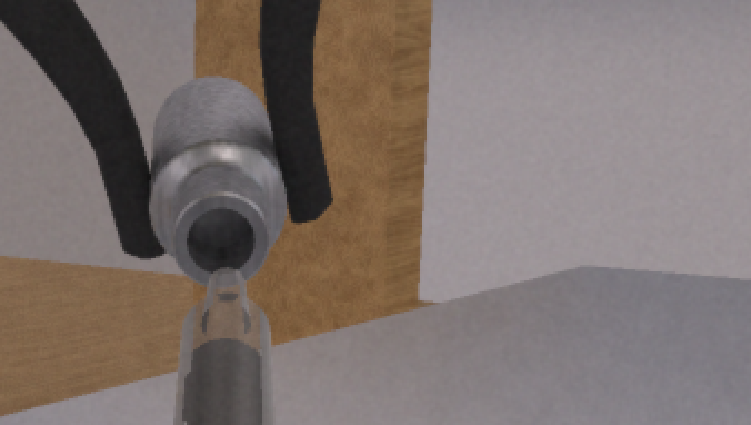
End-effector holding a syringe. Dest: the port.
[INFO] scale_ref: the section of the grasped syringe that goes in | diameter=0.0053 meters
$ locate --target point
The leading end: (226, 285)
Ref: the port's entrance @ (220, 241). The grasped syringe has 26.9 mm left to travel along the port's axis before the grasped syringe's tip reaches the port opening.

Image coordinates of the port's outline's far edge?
(223, 274)
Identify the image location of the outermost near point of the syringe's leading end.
(225, 267)
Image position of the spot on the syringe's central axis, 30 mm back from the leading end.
(224, 394)
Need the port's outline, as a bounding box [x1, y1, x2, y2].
[187, 208, 254, 274]
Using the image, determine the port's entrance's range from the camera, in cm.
20.9 cm
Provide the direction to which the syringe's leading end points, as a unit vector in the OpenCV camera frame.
[0.08, -0.49, 0.87]
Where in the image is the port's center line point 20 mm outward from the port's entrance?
(225, 291)
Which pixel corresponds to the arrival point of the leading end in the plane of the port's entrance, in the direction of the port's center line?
(220, 218)
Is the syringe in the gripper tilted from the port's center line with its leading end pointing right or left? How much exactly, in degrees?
right, 2 degrees
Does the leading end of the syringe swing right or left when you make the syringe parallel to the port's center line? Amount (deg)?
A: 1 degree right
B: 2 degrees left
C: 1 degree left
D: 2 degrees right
B
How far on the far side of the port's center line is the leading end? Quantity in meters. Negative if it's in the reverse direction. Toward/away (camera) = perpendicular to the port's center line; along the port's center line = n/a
-0.003
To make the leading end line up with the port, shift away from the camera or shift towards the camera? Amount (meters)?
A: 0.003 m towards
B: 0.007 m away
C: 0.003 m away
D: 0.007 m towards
C
